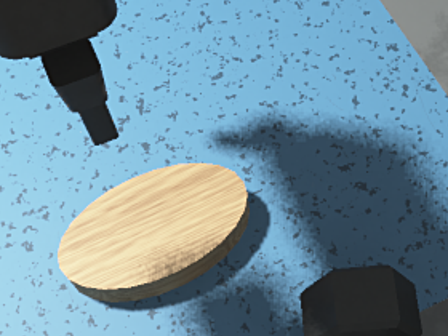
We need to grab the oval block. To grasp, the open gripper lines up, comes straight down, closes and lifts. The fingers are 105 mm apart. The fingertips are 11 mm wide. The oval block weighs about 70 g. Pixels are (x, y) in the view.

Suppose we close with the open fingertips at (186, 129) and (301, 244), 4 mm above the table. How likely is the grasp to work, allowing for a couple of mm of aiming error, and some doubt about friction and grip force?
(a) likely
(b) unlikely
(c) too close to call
b
